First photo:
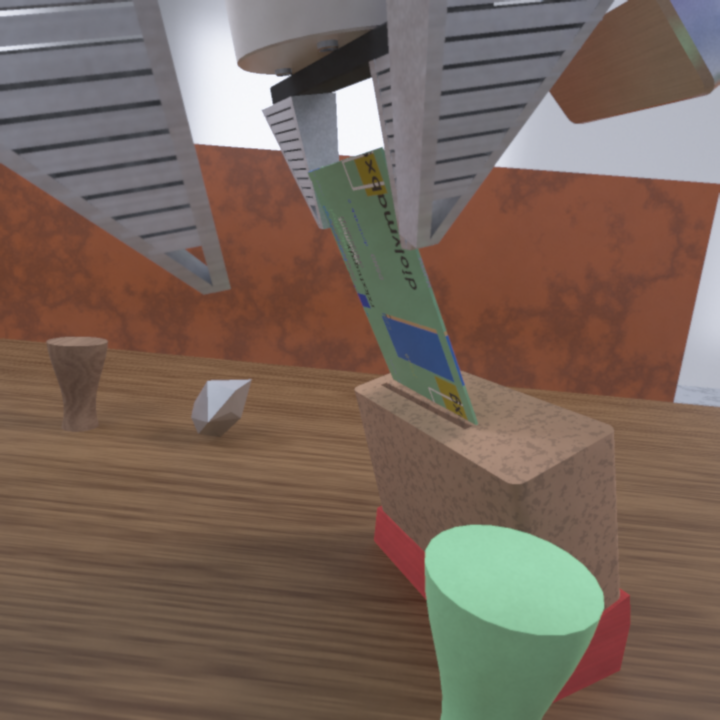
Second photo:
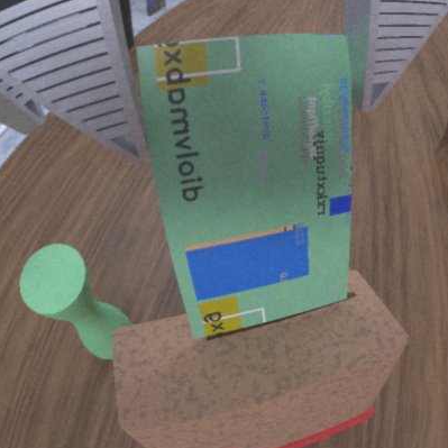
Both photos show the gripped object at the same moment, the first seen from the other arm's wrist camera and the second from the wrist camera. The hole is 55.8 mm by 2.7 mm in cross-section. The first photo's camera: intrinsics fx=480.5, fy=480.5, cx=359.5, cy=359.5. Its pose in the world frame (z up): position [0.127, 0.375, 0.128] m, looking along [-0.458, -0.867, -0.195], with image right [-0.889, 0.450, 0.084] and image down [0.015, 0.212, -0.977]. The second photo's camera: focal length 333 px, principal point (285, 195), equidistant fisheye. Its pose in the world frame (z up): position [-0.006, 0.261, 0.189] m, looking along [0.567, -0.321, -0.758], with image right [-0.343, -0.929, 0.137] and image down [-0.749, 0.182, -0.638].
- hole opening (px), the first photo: (420, 402)
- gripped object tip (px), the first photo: (430, 399)
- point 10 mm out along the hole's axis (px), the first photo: (415, 377)
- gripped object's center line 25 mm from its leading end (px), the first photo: (407, 340)
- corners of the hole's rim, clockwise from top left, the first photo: (380, 384), (385, 382), (471, 425), (465, 428)
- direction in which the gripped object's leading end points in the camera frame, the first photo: [0.37, 0.84, 0.40]
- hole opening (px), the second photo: (285, 315)
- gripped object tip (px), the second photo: (273, 319)
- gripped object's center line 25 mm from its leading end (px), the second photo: (267, 257)
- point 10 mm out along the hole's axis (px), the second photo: (286, 297)
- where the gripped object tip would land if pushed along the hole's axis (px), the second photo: (274, 323)
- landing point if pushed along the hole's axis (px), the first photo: (431, 404)
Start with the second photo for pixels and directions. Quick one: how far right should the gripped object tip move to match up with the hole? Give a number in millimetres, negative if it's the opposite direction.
3.9
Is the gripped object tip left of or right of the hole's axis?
left
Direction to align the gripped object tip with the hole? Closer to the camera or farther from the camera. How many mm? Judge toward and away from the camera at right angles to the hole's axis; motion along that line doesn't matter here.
3.3 mm farther
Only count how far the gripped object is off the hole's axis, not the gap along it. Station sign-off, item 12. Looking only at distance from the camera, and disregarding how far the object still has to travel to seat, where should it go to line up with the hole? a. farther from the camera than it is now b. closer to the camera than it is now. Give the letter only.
a
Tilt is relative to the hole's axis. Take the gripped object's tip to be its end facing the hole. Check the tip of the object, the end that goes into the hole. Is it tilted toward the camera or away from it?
Toward the camera
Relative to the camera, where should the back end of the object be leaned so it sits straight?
Toward the camera
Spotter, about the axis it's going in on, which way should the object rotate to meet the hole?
Counterclockwise
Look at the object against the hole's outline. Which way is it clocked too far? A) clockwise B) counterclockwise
A
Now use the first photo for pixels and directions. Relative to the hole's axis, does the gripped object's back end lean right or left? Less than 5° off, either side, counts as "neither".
left
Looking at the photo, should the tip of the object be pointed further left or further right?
It should be pointed further left.
